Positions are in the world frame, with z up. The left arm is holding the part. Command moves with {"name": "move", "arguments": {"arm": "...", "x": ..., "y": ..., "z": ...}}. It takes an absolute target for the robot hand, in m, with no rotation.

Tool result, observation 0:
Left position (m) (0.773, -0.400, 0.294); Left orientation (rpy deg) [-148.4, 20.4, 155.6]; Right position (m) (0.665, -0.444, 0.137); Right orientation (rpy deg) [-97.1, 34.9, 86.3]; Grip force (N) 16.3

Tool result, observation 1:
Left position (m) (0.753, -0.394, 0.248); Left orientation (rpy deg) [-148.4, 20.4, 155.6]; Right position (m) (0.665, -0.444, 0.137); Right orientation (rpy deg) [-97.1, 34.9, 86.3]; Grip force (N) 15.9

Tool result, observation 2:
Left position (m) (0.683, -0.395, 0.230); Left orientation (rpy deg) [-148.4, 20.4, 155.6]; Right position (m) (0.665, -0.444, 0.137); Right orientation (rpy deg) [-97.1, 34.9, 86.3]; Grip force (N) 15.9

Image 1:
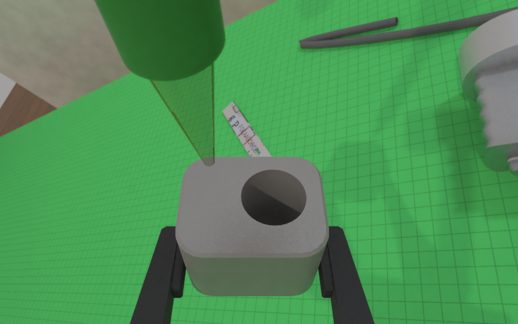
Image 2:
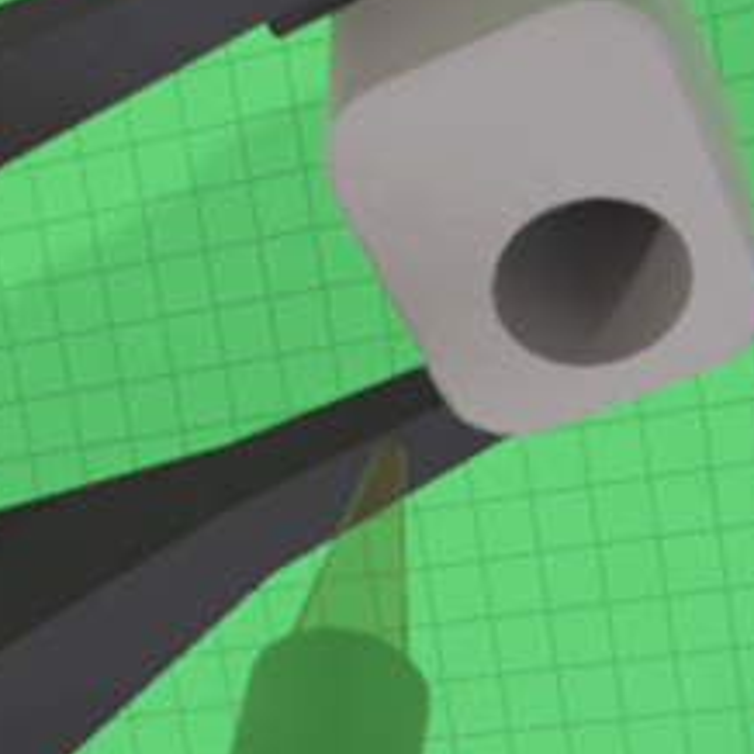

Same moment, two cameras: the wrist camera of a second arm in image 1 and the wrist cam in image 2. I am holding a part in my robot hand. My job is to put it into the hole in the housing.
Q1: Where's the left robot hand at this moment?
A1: (0.683, -0.395, 0.230)
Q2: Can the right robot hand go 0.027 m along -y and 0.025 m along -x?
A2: {"name": "move", "arguments": {"arm": "right", "x": 0.640, "y": -0.471, "z": 0.137}}
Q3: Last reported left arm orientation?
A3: [-148.4, 20.4, 155.6]
